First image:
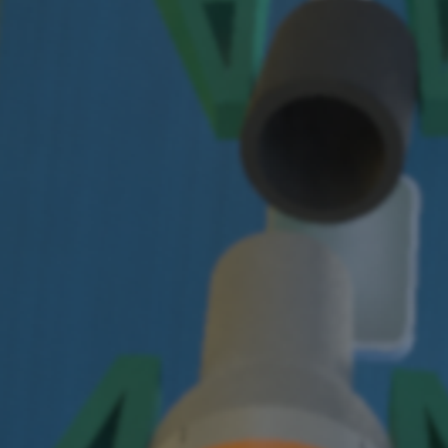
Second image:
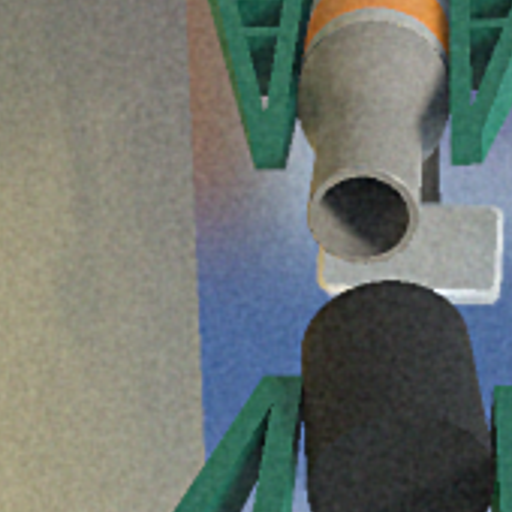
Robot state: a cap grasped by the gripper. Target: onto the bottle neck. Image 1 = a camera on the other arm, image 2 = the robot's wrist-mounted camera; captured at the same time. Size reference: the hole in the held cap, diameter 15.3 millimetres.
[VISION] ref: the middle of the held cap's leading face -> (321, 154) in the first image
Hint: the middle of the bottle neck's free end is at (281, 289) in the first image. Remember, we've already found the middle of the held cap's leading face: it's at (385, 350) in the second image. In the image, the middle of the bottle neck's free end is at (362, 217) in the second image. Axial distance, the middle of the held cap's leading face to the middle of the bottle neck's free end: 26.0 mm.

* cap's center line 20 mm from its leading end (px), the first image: (340, 78)
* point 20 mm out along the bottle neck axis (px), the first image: (286, 190)
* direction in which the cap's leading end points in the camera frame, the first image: [-0.15, 0.64, -0.75]
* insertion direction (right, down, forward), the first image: [-0.04, 0.66, -0.75]
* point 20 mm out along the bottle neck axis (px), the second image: (354, 309)
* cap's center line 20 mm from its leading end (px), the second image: (399, 465)
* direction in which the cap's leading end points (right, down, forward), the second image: [-0.05, -0.68, 0.73]
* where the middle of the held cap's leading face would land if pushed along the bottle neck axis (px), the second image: (393, 227)
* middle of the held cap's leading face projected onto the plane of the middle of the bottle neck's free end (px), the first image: (318, 278)
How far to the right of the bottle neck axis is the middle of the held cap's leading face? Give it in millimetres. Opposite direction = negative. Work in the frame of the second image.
+4
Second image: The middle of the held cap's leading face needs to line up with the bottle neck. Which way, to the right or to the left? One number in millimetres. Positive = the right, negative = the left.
-4
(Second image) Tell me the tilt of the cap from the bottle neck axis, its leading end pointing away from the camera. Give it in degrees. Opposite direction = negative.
+1
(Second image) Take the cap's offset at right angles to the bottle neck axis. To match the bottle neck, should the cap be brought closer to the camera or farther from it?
Closer
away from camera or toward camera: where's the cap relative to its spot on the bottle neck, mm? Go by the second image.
away from camera, 1 mm
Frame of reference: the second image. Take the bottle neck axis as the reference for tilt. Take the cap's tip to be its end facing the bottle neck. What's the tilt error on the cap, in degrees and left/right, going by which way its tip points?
6° left
